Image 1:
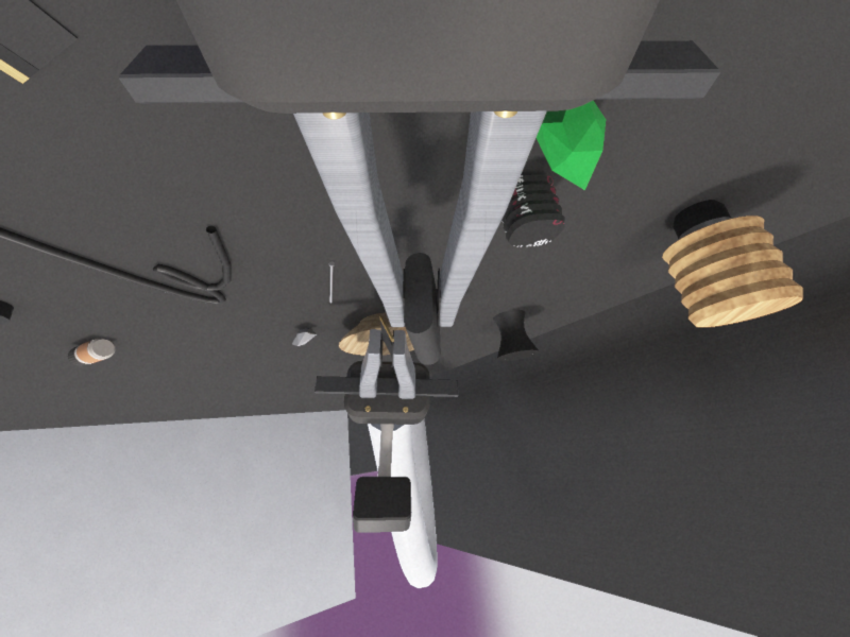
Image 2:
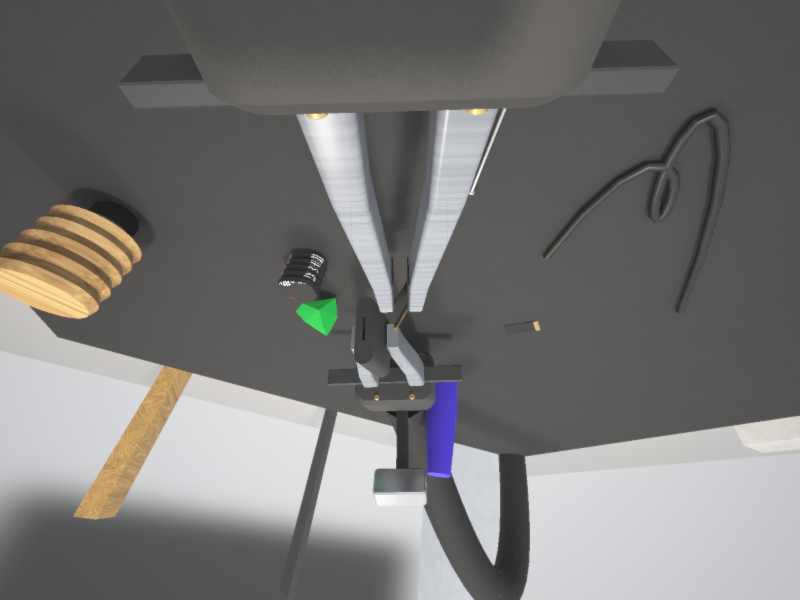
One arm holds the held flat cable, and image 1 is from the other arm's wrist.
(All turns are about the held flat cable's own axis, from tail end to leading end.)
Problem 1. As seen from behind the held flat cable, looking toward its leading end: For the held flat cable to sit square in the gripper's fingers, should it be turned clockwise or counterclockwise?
counterclockwise
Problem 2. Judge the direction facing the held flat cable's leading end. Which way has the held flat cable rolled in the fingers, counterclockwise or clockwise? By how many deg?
counterclockwise, 28°
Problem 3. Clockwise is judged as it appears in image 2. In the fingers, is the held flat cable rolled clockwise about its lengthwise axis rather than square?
yes
